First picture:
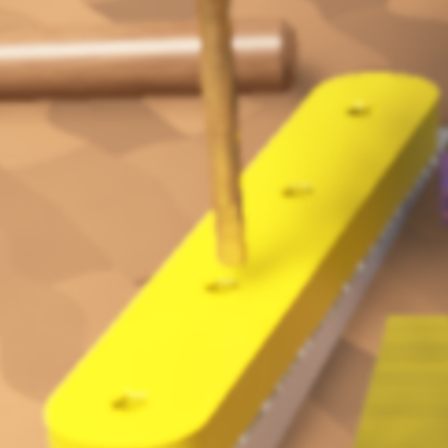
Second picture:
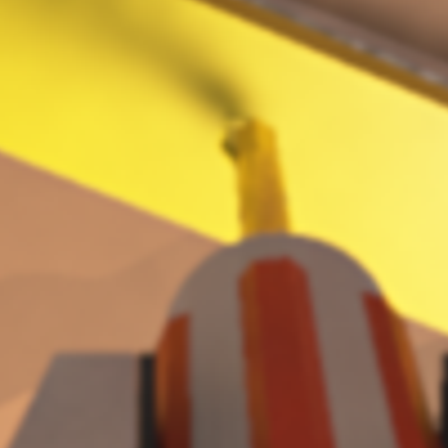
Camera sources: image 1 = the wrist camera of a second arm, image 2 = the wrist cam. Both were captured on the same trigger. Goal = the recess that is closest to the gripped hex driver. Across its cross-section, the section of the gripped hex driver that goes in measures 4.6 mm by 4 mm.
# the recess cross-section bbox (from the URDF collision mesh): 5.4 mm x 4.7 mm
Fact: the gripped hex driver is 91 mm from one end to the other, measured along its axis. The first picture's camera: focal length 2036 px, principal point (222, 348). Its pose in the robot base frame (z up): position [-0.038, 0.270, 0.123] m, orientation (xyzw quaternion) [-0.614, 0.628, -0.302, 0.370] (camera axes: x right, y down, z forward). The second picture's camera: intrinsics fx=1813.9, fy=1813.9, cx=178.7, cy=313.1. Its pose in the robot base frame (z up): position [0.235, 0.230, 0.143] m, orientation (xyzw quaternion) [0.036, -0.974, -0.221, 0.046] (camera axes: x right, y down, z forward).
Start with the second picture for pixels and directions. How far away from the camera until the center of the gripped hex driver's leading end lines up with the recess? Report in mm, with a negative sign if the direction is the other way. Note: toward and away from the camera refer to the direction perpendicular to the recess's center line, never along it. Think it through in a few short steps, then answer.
The second picture: leading end at (255, 138), recess at (245, 143)
The first picture: leading end at (232, 262), recess at (220, 287)
Let g be the gap along the axis, d the offset away from the second picture's camera, and s the offset to the right in the second picture
s ≈ 1.0 mm
In the second picture it looks -0.4 mm out along the axis: 0.32 g + 0.95 d - 0.01 s = -0.4
In the first picture it looks 3.4 mm out along the axis: 0.89 g - 0.06 d - 0.45 s = 3.4
Solving: g = 4.2 mm, d = -1.8 mm
So: 1.8
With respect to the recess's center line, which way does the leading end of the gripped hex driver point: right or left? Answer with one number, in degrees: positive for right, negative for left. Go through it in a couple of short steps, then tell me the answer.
Leading end at (255, 138)
50 mm back along its center line: (281, 356)
If it were straight, that would be at (281, 356)
The difference has a component of 0.0 px right
At about 13.81 px/mm, that's 0.0 / 13.81 = 0.0 mm
Its tail end leans asin(0.0 / 50) = 0° that way
So: 0
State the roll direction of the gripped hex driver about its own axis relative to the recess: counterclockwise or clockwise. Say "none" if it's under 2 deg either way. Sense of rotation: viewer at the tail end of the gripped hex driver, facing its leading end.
Counterclockwise
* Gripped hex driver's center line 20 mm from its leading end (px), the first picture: (222, 132)
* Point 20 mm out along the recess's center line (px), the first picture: (211, 159)
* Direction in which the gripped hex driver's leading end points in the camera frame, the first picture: [0.07, 0.88, 0.48]
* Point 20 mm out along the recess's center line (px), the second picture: (252, 214)
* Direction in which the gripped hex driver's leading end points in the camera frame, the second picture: [0.00, -0.41, 0.91]
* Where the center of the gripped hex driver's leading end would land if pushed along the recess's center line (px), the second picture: (253, 125)
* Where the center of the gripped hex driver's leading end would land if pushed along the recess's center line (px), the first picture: (234, 288)
